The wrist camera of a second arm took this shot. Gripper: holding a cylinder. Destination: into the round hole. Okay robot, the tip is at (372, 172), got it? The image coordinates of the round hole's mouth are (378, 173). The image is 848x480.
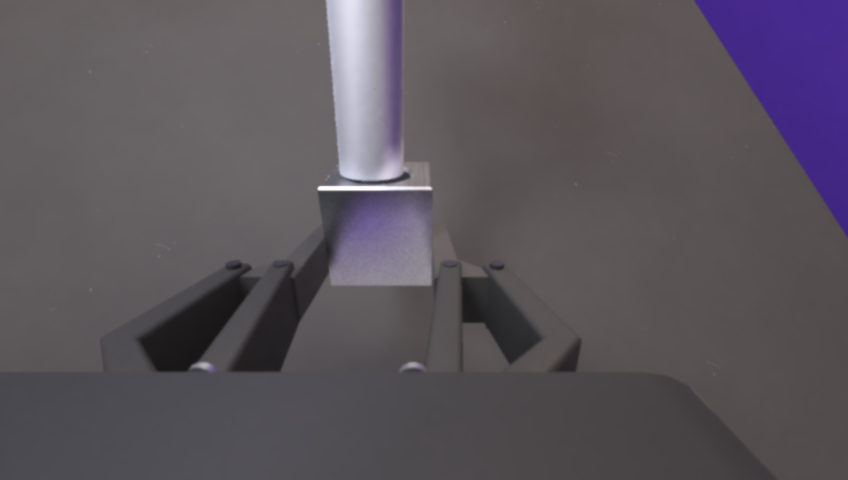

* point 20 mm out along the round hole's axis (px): (375, 124)
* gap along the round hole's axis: 1 mm
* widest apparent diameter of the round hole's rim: 64 px
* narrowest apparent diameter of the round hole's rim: 18 px
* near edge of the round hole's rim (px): (379, 183)
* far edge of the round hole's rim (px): (378, 165)

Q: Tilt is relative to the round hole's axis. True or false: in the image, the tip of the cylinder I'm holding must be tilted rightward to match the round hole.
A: True
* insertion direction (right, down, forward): [0.00, 0.89, 0.45]
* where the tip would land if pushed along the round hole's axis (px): (372, 173)
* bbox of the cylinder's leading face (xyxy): [340, 164, 403, 180]
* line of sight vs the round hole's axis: 74°
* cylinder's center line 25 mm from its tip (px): (369, 109)

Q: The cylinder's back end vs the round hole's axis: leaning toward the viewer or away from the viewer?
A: away

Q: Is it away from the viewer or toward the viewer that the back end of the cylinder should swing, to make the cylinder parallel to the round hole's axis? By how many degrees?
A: 2° toward
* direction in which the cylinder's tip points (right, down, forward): [-0.02, 0.91, 0.42]
